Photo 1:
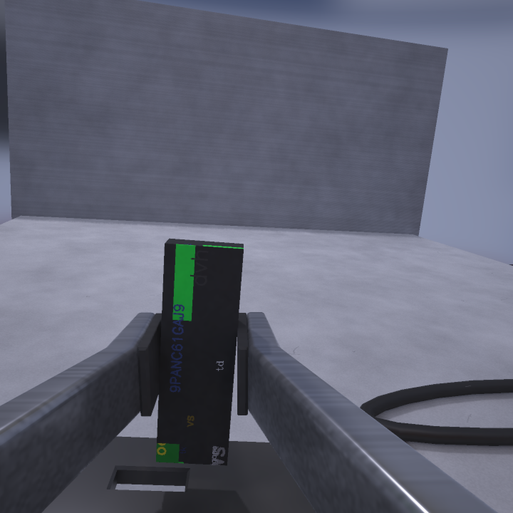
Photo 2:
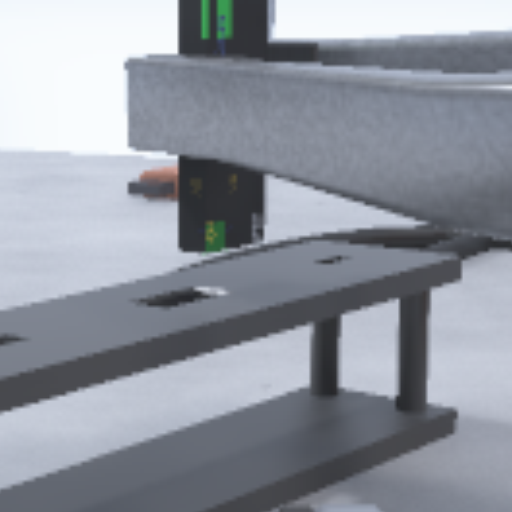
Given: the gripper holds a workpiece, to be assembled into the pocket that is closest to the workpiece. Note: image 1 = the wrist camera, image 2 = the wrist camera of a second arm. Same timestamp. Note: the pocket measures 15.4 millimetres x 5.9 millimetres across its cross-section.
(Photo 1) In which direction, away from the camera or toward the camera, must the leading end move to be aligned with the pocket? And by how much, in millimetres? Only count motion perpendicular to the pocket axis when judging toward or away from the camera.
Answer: away, 2 mm
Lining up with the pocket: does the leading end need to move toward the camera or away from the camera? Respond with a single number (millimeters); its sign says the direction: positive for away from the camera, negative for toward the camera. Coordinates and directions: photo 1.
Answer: 2
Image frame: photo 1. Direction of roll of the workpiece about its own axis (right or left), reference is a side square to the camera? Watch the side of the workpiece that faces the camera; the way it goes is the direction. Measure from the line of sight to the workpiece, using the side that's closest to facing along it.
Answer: left
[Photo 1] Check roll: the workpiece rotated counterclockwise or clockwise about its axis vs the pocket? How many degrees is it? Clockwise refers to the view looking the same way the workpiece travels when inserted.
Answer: clockwise, 1°
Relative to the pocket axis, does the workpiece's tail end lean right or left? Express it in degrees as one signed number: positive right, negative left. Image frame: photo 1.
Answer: 0
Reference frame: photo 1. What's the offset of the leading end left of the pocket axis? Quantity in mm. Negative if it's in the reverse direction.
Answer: -9
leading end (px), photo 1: (192, 455)
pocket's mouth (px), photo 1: (150, 478)
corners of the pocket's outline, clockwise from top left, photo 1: (117, 467), (187, 469), (184, 489), (110, 487)
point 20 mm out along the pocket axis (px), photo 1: (153, 393)
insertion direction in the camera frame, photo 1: [-0.08, 0.98, 0.20]
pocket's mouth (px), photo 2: (181, 296)
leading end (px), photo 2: (221, 246)
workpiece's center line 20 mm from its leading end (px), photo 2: (222, 112)
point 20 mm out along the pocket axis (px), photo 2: (182, 160)
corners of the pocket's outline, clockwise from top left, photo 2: (133, 302), (196, 287), (229, 291), (165, 307)
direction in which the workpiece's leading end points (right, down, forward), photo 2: [0.01, 0.99, 0.17]
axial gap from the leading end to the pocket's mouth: 6 mm
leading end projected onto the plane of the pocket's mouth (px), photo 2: (221, 288)
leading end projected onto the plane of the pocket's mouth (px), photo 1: (191, 482)
